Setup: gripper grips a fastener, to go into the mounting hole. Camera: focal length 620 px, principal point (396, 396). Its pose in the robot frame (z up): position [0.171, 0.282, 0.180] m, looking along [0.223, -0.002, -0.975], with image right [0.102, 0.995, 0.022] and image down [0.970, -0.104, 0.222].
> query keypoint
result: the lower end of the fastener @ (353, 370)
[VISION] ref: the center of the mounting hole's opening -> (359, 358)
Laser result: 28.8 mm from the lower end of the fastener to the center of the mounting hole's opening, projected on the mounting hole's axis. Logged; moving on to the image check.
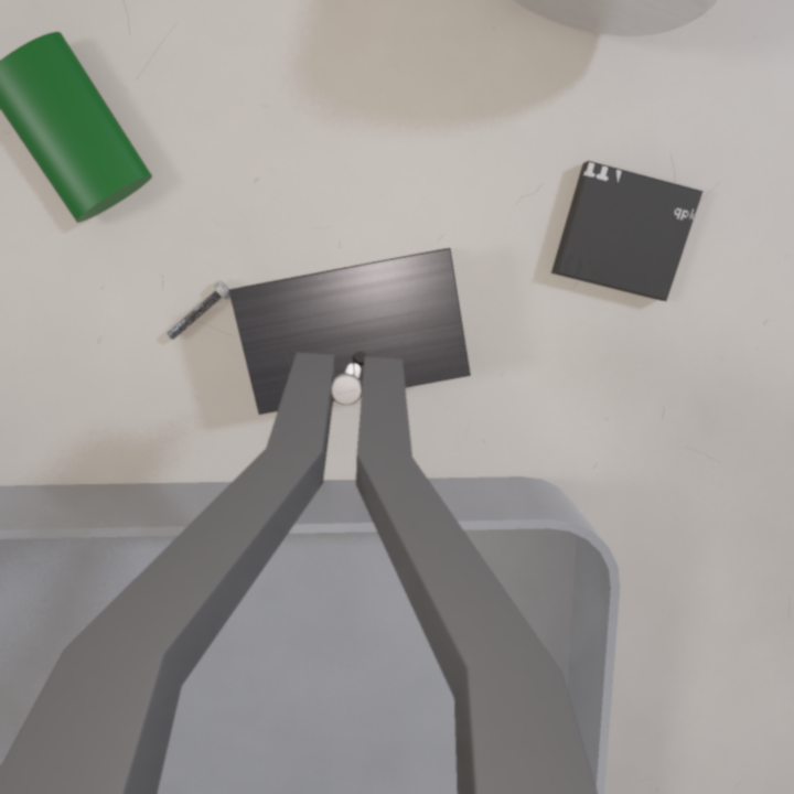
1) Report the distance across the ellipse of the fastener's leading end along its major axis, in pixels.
14 px
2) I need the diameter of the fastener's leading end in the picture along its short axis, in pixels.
14 px
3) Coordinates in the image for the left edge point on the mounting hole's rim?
(352, 358)
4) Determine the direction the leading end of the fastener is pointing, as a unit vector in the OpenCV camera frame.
[-0.01, -0.21, 0.98]
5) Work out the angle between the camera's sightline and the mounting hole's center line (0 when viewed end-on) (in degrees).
10°
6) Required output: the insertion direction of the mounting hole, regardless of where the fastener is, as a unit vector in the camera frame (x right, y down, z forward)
[-0.02, -0.22, 0.97]
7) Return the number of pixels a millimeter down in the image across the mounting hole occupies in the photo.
3.8
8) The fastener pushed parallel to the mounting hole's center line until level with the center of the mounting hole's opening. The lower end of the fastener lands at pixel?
(358, 350)
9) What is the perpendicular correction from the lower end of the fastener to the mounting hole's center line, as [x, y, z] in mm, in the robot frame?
[2.2, 0.0, 0.0]
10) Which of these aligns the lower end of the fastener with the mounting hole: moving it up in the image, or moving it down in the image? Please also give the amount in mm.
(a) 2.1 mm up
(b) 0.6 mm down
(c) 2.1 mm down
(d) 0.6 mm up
c
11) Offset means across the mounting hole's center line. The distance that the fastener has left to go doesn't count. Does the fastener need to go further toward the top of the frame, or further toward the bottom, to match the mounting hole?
Further toward the bottom
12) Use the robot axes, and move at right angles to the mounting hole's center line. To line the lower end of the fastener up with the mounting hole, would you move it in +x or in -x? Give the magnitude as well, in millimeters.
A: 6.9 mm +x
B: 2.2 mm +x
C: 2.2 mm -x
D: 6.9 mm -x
B
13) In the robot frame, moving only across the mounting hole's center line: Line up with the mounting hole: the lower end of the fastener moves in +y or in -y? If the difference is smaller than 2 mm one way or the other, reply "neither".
neither
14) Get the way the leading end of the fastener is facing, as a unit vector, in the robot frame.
[0.02, 0.01, -1.00]
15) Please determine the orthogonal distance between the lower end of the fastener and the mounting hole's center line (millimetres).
2.2 mm
